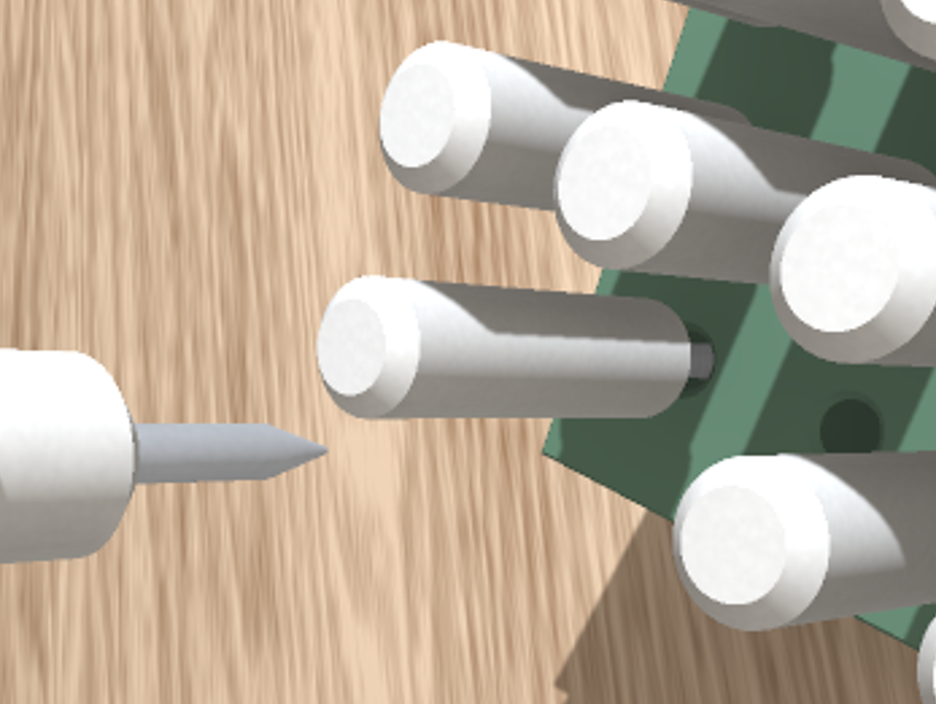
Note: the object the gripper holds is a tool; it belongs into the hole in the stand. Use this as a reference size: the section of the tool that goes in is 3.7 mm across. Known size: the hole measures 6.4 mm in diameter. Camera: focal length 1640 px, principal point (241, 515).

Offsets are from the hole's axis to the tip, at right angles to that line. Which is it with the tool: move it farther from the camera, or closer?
Move it farther from the camera, 1.0 mm.
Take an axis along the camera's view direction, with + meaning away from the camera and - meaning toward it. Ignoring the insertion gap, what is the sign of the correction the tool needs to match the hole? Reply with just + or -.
+
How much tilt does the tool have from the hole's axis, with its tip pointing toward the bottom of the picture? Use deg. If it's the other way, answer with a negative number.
0.0
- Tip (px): (324, 450)
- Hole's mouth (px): (845, 431)
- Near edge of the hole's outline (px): (876, 431)
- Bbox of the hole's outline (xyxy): [815, 399, 876, 464]
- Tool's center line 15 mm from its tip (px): (151, 453)
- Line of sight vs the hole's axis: 28.2°
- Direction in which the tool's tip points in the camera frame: [0.75, -0.04, 0.66]
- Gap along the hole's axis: 72.4 mm
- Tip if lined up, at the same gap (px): (314, 437)
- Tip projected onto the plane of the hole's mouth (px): (855, 440)
